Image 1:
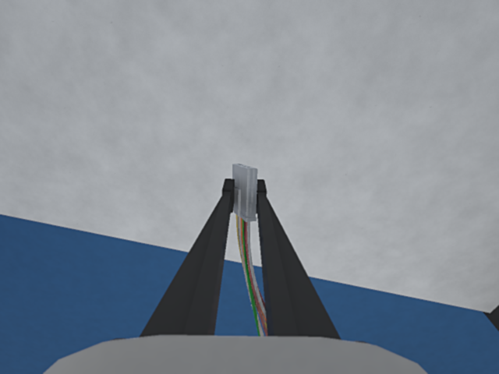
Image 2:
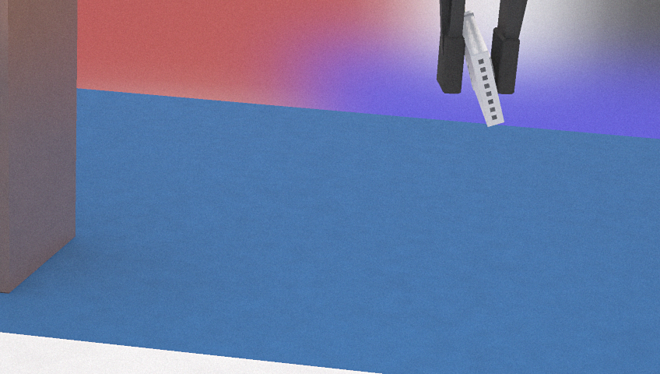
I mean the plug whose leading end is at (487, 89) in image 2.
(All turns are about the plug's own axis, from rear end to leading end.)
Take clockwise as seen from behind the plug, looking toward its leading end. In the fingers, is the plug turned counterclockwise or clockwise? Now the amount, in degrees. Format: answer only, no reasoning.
clockwise, 19 degrees

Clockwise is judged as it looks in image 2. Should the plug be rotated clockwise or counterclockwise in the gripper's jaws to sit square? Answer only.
clockwise

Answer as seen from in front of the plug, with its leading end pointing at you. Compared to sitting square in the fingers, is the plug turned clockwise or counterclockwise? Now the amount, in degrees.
counterclockwise, 19 degrees
